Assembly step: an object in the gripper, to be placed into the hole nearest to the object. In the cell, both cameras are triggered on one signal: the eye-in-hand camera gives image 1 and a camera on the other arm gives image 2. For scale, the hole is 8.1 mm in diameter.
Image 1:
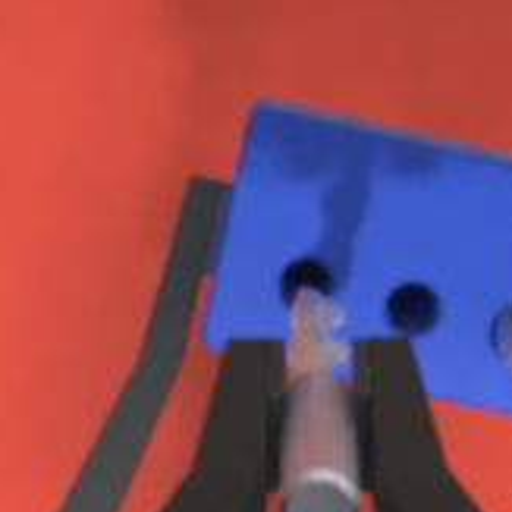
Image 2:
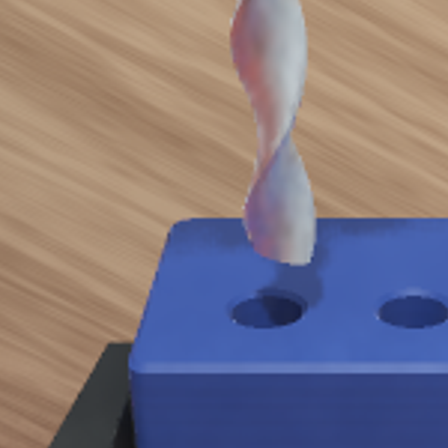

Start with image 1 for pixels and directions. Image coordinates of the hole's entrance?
(306, 285)

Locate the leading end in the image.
(318, 308)

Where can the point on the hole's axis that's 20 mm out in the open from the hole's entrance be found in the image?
(308, 310)

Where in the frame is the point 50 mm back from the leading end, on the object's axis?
(319, 411)

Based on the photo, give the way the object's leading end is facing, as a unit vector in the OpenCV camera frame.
[0.02, -0.29, 0.96]

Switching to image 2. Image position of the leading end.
(281, 252)

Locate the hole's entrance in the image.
(266, 308)

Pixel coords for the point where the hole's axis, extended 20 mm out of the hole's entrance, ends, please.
(258, 140)

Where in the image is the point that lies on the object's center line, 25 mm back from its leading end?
(267, 31)

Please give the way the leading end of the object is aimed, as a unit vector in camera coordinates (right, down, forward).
[0.01, 0.83, 0.56]

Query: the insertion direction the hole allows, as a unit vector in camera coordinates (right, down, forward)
[0.00, 0.86, 0.51]

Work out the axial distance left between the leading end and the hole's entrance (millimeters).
7.7 mm

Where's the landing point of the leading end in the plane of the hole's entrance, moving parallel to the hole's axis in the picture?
(284, 314)

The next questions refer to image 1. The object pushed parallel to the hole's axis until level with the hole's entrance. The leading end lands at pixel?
(317, 298)

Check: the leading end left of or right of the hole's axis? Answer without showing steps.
Right

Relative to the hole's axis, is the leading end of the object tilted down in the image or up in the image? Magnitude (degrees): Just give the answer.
Up, 3°

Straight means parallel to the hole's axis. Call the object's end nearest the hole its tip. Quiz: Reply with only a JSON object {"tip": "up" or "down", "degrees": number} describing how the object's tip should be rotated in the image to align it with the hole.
{"tip": "down", "degrees": 3}

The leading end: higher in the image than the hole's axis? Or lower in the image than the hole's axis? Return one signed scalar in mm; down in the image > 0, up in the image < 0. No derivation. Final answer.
2.0
